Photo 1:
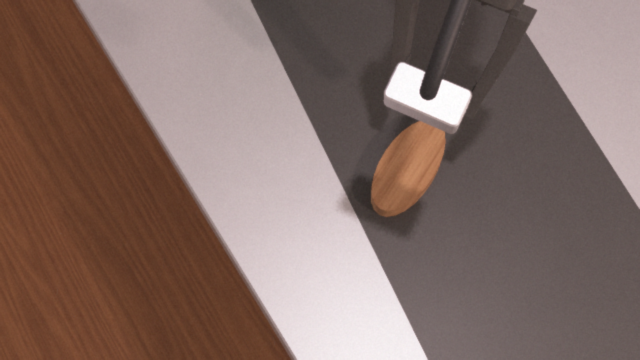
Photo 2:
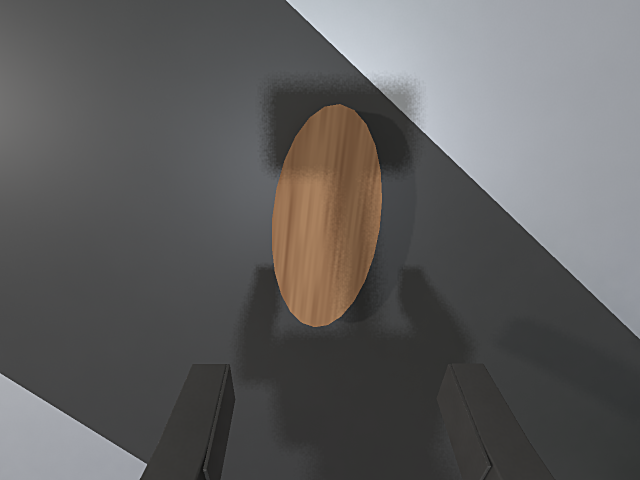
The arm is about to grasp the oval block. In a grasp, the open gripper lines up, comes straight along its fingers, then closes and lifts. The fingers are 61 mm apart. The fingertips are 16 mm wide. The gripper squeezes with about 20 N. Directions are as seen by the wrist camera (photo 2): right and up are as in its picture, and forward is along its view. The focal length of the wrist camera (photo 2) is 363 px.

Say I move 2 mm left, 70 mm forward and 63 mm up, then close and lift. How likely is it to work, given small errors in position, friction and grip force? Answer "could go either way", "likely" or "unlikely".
likely

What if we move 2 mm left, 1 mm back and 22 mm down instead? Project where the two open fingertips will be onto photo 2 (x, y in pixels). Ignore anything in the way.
(223, 459) and (434, 457)

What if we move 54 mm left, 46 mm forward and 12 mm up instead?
(129, 309) and (277, 309)

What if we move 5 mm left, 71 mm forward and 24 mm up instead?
(258, 274) and (383, 276)
